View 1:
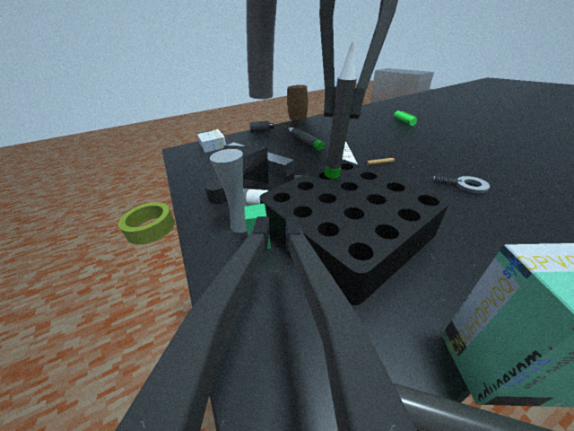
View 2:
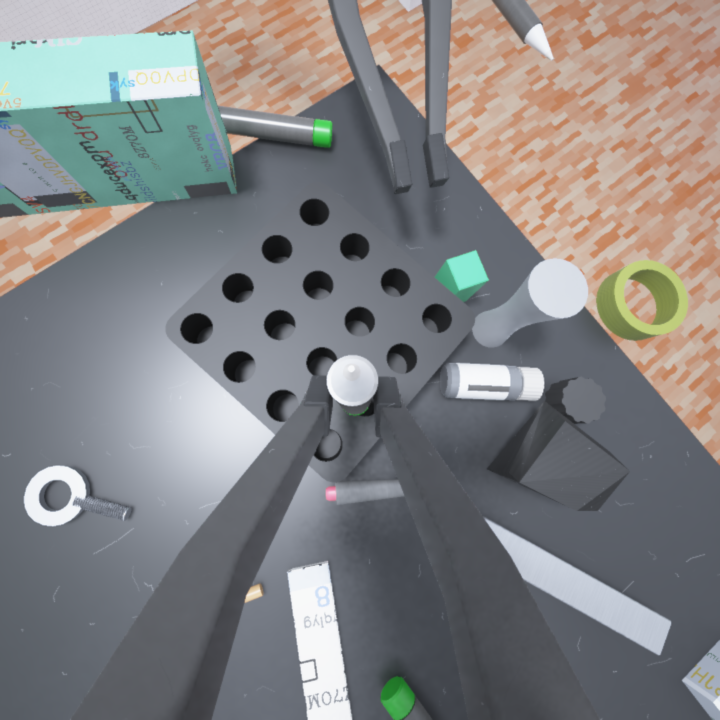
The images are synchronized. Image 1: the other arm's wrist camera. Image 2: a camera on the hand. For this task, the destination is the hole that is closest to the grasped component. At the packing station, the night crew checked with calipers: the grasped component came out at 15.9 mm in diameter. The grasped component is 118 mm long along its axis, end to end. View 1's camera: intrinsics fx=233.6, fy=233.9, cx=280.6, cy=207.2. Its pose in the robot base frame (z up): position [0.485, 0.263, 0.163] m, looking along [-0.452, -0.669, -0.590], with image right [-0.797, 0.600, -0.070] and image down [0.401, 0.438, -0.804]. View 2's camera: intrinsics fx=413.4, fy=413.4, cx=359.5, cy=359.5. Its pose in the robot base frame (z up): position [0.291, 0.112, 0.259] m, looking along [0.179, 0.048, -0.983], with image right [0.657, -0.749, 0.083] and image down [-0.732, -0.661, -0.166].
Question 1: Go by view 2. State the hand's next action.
Swing the grasped component's back end 4.5° right, pivoting on its leading end. Move the grasped component 5.5 mm right. Then slide it straight in.

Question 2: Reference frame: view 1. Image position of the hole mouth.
(326, 175)

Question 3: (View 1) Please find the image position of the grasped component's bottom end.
(331, 175)

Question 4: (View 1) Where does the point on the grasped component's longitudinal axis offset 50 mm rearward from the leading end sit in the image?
(339, 129)

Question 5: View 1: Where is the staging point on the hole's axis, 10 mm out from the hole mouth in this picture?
(327, 167)

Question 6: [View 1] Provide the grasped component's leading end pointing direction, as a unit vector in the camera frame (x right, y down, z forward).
[-0.01, 0.80, 0.60]

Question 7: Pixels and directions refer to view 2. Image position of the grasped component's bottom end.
(354, 400)

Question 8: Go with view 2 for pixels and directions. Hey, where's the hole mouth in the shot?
(365, 400)

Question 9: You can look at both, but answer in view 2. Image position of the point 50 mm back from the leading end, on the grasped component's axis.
(353, 392)

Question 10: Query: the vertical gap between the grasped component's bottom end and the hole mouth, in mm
0.6 mm

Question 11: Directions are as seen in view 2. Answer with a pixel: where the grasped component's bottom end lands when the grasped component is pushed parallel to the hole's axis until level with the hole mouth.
(354, 400)

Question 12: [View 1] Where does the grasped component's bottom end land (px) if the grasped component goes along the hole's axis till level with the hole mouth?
(331, 175)

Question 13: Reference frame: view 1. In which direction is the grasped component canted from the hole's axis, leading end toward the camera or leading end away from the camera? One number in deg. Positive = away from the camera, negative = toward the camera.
-0.1
